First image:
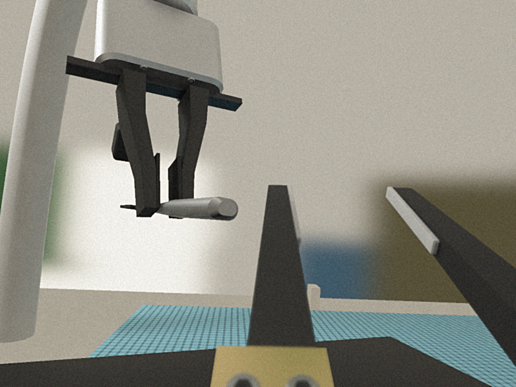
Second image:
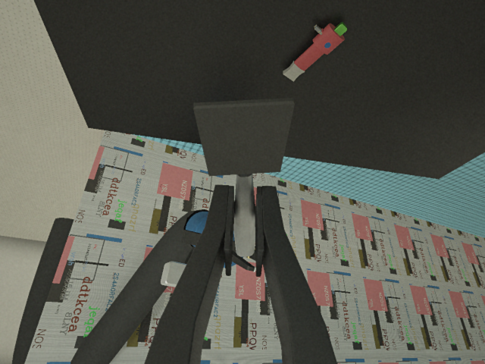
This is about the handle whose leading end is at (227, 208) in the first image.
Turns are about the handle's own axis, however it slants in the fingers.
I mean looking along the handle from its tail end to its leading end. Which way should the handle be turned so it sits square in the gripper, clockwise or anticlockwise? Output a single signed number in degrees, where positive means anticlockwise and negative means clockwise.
-5
